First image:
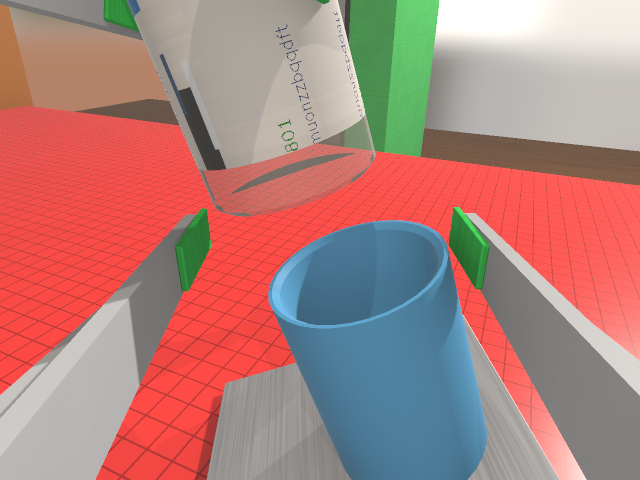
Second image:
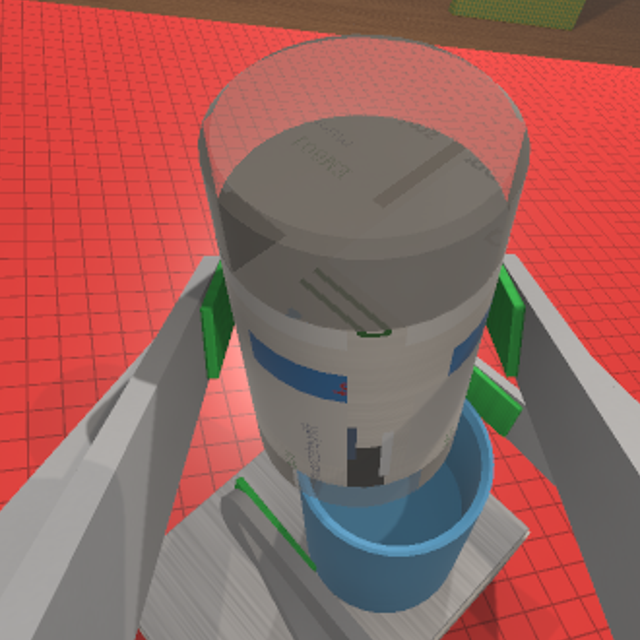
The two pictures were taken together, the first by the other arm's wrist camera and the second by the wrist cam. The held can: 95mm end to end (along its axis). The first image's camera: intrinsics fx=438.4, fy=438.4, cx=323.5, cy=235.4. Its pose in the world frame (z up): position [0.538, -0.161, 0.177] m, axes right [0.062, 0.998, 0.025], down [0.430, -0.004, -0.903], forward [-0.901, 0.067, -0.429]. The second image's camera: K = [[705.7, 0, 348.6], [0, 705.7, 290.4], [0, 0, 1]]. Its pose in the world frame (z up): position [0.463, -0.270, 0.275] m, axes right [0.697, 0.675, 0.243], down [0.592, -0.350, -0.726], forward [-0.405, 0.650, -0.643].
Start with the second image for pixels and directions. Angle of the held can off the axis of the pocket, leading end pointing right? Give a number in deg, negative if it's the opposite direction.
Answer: 1
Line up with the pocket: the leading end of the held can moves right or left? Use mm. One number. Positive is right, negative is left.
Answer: 11.5
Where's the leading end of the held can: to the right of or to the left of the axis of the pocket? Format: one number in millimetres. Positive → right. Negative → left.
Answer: -11.5
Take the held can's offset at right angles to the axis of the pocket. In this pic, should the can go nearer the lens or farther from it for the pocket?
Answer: Farther
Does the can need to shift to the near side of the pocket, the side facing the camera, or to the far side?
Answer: far
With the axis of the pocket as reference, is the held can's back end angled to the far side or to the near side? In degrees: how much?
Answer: 2 deg to the far side
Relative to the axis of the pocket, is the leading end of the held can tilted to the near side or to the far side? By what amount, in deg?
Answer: 2 deg to the near side
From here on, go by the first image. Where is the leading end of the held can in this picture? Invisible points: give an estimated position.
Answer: (295, 181)
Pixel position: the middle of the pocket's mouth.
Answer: (354, 265)
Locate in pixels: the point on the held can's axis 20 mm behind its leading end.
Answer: (274, 117)
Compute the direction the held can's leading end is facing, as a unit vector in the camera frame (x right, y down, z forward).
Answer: [0.28, 0.87, 0.40]
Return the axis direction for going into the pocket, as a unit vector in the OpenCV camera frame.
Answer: [0.30, 0.85, 0.43]
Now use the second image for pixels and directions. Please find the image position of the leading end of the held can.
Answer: (357, 413)
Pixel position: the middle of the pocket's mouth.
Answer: (394, 454)
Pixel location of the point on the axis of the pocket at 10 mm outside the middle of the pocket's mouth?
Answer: (396, 440)
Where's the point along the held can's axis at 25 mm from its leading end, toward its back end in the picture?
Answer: (358, 363)
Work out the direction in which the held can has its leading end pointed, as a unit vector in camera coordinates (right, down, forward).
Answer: [0.00, 0.60, 0.80]
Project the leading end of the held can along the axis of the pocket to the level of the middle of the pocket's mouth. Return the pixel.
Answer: (355, 457)
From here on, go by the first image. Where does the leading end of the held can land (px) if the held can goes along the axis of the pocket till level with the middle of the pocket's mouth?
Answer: (325, 263)
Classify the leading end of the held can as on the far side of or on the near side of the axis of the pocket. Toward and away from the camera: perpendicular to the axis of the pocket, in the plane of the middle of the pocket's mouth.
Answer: far side
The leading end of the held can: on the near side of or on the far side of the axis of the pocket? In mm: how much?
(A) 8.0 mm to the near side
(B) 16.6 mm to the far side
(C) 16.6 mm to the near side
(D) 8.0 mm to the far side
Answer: D
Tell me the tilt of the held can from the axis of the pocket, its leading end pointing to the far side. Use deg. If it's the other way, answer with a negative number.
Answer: -2
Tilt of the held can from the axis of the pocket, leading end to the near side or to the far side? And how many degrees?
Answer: 2 deg to the near side
